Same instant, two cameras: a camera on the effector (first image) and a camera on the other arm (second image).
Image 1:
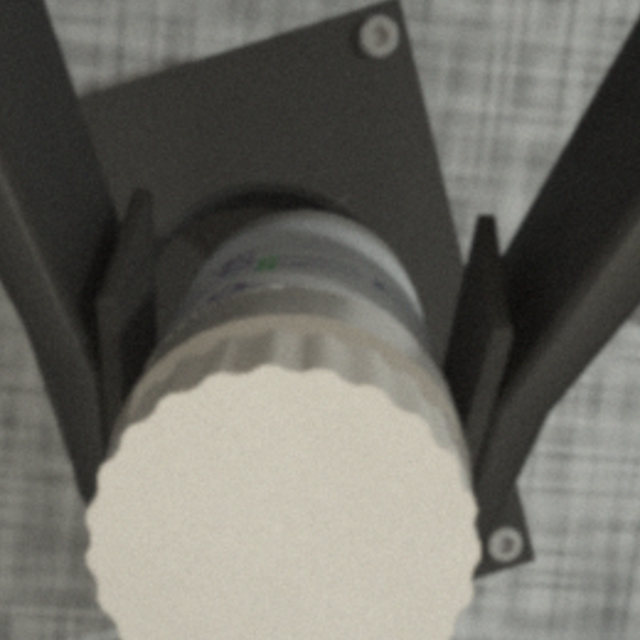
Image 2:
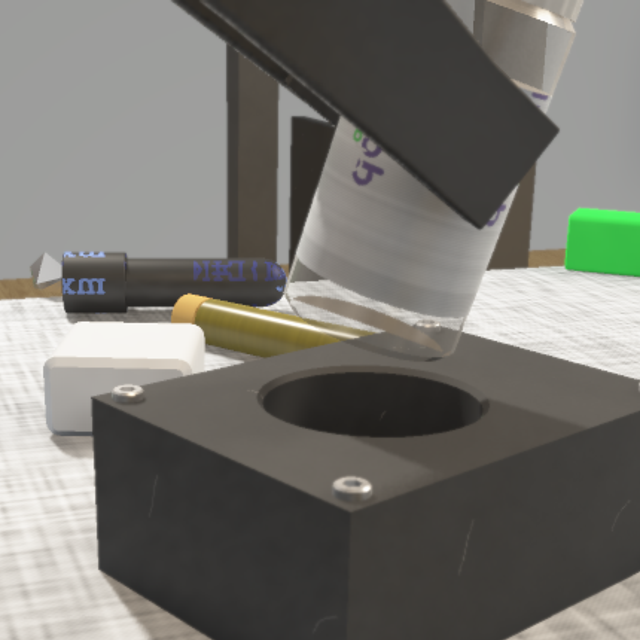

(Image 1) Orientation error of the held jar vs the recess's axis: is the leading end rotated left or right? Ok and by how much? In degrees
right, 8°
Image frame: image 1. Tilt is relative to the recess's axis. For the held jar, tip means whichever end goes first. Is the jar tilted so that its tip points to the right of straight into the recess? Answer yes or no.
yes
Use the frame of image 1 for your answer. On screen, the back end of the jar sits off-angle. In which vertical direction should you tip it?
Up
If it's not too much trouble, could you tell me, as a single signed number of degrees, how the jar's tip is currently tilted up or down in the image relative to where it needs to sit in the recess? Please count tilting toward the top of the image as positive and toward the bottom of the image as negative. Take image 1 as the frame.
+14°
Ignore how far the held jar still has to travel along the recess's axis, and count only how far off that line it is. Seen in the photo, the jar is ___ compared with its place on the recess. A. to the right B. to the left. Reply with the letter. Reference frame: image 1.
A
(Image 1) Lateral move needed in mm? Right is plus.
-4.7 mm
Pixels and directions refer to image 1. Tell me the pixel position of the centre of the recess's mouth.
[264, 326]
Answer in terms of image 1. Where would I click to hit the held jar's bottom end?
[300, 328]
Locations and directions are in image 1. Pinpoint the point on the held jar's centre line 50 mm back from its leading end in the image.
[291, 432]
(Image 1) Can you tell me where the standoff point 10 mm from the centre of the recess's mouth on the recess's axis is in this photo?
[270, 326]
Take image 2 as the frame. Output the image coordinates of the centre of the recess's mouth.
[372, 398]
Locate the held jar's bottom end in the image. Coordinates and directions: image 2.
[366, 327]
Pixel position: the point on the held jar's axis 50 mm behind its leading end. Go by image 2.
[448, 97]
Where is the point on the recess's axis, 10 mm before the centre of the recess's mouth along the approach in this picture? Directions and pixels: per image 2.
[374, 353]
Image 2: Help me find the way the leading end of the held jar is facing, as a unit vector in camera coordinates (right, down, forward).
[-0.31, 0.89, 0.34]
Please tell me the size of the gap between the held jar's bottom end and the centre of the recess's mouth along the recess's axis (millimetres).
14.4 mm
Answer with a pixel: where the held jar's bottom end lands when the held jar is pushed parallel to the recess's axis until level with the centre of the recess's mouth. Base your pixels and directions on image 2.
[364, 391]
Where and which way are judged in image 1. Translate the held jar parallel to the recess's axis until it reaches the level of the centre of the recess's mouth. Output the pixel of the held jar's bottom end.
[290, 328]
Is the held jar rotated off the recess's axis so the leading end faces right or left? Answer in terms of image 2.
left
